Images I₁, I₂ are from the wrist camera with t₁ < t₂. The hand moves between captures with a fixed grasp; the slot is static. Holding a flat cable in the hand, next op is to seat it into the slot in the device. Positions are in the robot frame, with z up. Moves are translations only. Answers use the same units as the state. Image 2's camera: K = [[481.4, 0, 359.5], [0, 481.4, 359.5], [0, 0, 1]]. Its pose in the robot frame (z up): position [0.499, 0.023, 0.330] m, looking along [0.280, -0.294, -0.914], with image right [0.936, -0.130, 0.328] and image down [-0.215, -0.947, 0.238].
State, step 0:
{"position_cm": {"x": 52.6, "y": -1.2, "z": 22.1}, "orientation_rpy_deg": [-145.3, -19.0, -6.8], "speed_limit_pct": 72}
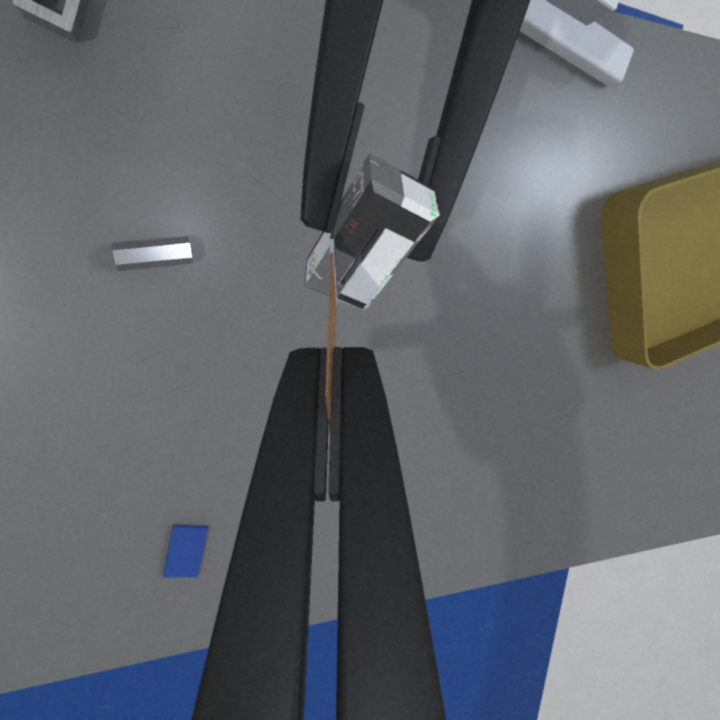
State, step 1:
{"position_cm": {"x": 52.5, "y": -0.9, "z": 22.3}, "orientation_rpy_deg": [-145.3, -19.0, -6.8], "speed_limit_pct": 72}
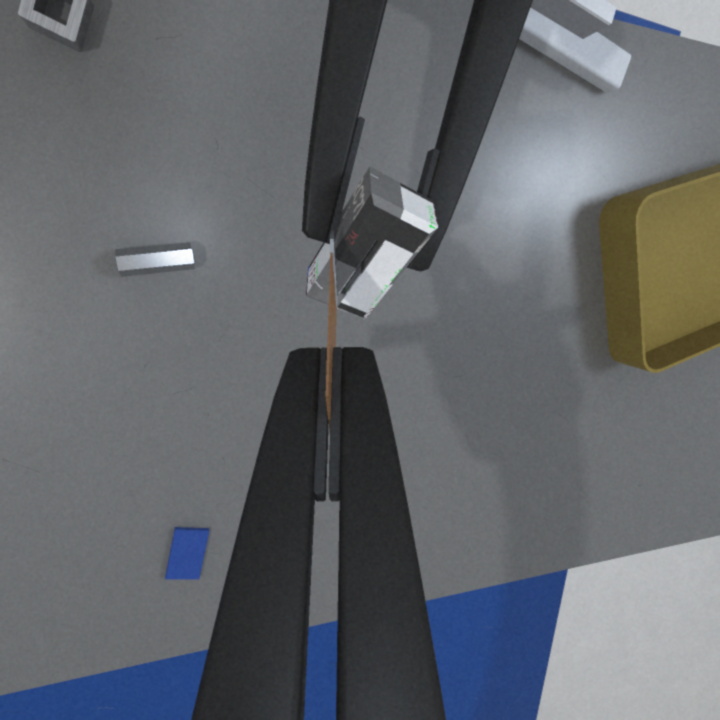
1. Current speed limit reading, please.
72%
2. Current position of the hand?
{"x": 52.5, "y": -0.9, "z": 22.3}
